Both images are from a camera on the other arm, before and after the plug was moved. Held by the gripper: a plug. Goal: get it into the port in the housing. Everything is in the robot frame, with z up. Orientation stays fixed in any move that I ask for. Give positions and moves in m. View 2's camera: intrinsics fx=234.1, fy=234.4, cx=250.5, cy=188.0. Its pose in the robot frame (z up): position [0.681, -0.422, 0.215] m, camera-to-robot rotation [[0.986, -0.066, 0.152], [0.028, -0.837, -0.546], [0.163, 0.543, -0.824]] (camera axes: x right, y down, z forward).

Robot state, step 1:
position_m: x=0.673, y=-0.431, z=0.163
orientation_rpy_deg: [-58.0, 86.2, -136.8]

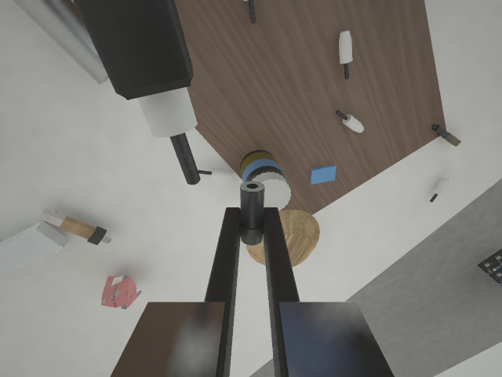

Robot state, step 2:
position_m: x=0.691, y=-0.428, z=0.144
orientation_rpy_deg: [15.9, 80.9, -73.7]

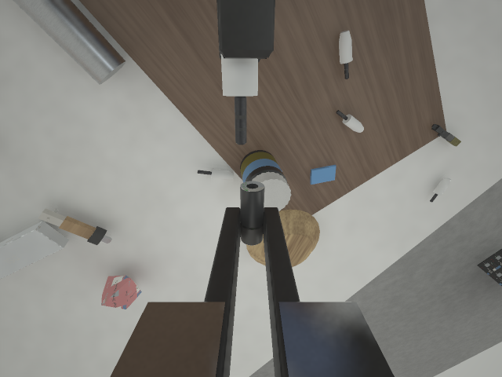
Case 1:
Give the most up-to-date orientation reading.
[15.9, 80.9, -73.7]
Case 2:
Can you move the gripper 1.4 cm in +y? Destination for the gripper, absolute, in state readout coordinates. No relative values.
x=0.691, y=-0.414, z=0.144
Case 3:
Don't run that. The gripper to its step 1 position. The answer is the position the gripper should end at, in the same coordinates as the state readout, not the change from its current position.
x=0.673, y=-0.431, z=0.163
